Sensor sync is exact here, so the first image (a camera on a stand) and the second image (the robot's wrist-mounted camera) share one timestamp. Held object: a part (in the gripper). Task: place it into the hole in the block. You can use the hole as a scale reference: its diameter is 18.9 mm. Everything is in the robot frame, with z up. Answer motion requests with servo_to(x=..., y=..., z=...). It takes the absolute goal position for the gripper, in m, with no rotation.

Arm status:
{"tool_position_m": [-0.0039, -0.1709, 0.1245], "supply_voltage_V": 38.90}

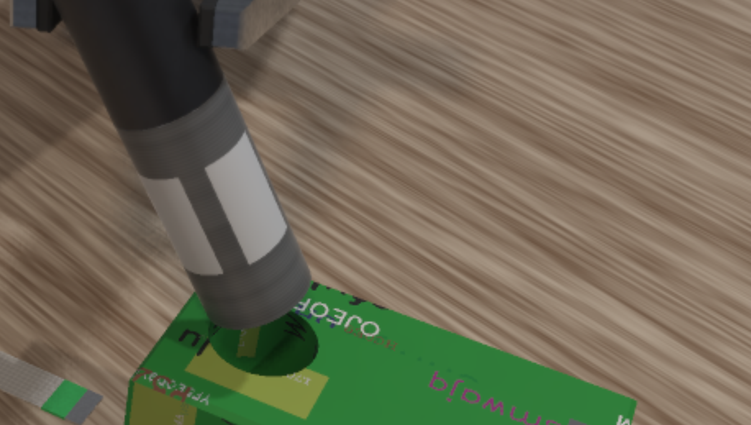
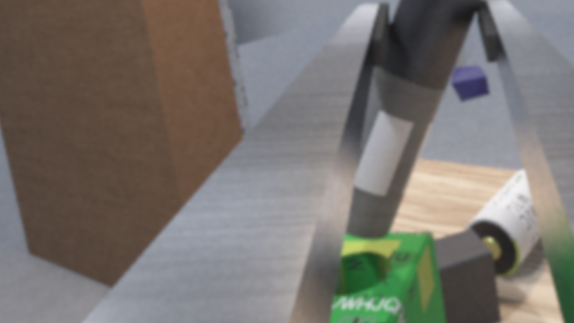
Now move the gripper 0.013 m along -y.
servo_to(x=-0.0039, y=-0.1839, z=0.1245)
